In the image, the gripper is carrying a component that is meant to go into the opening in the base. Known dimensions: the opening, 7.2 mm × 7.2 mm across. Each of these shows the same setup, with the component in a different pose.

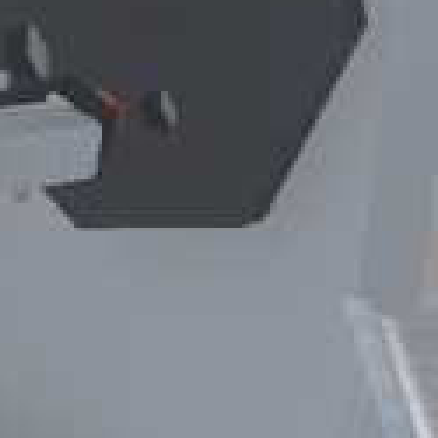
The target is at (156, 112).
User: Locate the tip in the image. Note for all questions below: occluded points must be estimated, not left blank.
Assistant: (117, 112)
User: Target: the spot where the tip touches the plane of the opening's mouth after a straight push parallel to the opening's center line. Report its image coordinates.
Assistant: (154, 100)
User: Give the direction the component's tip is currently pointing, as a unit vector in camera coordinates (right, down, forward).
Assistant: [0.80, -0.08, 0.60]

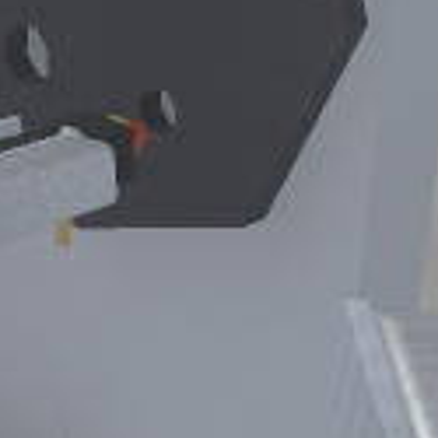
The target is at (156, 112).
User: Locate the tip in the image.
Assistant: (138, 134)
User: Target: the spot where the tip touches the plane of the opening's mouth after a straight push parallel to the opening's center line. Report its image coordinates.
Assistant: (180, 120)
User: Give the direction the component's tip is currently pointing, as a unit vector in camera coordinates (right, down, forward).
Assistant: [0.81, -0.21, 0.55]

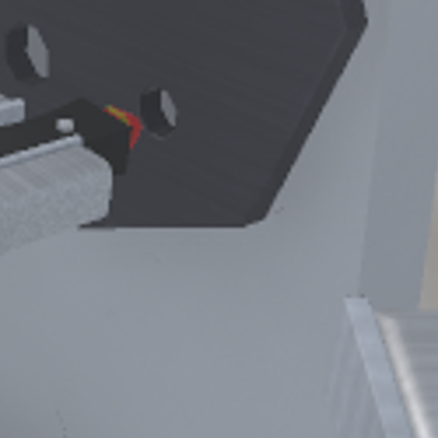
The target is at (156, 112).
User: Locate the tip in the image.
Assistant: (133, 125)
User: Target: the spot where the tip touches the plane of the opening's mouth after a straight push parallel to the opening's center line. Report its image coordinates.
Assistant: (163, 116)
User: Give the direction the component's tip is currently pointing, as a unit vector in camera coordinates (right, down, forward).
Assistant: [0.81, -0.21, 0.55]

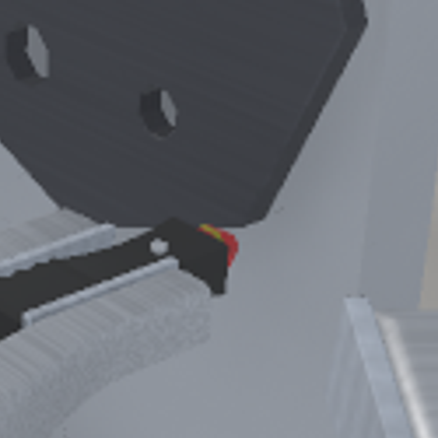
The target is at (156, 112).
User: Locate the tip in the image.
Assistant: (229, 243)
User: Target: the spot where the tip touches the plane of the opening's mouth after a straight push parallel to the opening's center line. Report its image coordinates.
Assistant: (257, 232)
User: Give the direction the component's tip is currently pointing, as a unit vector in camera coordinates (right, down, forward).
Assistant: [0.82, -0.22, 0.54]

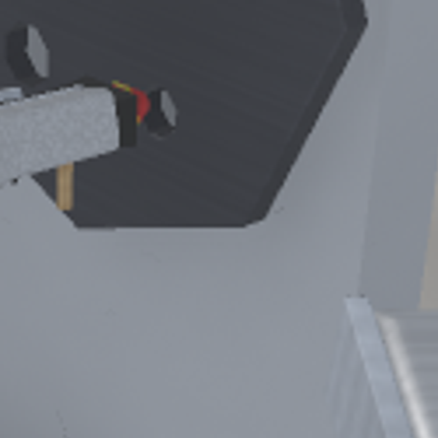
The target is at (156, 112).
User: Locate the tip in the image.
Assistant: (141, 102)
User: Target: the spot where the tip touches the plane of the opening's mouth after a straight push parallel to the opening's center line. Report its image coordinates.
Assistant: (168, 94)
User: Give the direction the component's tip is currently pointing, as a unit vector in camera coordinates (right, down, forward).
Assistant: [0.81, -0.18, 0.56]

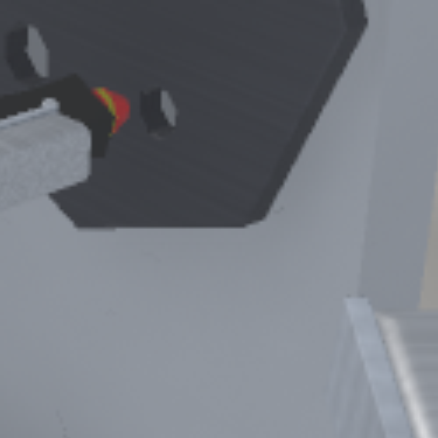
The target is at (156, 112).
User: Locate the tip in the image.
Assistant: (123, 107)
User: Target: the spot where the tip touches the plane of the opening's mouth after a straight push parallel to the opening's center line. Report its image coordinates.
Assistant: (148, 99)
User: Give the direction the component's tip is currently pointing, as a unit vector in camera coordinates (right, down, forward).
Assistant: [0.88, -0.18, 0.45]

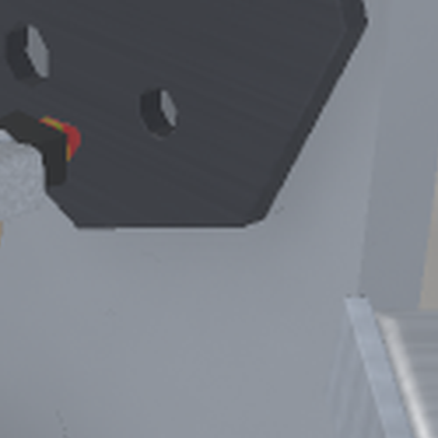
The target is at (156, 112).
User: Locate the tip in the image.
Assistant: (72, 136)
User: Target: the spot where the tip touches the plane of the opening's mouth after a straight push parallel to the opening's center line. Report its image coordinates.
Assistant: (156, 110)
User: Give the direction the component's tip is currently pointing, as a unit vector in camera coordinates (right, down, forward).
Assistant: [0.80, -0.21, 0.56]

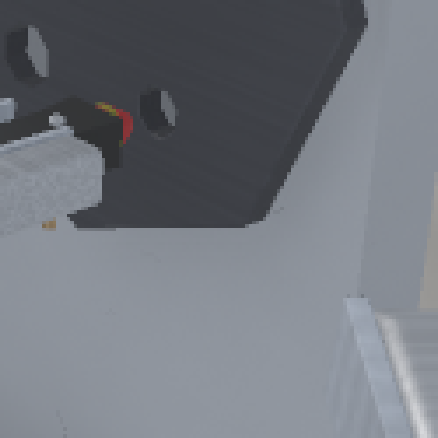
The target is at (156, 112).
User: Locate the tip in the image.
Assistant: (125, 121)
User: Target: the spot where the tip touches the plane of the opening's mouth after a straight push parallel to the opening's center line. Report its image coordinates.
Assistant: (156, 112)
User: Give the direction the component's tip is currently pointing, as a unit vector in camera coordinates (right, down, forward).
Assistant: [0.81, -0.21, 0.55]
